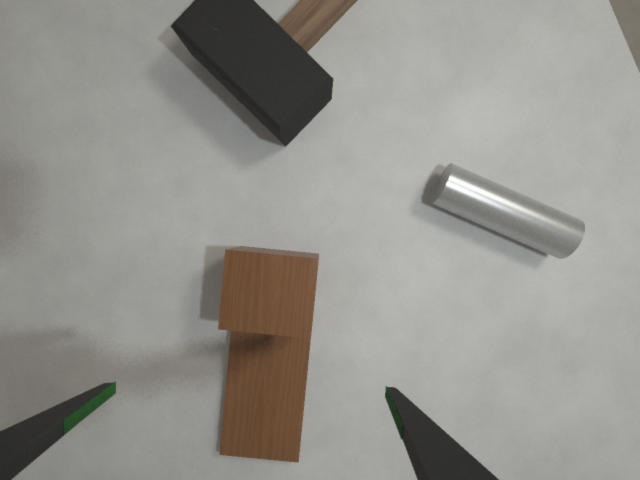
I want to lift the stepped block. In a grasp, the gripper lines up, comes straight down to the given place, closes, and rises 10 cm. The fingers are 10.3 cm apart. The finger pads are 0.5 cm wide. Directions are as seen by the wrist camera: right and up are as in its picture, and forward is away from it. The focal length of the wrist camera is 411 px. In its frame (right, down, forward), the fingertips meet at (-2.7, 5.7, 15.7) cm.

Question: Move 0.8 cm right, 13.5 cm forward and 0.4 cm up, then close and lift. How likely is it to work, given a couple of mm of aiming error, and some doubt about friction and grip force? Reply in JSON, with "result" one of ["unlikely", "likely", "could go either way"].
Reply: {"result": "likely"}
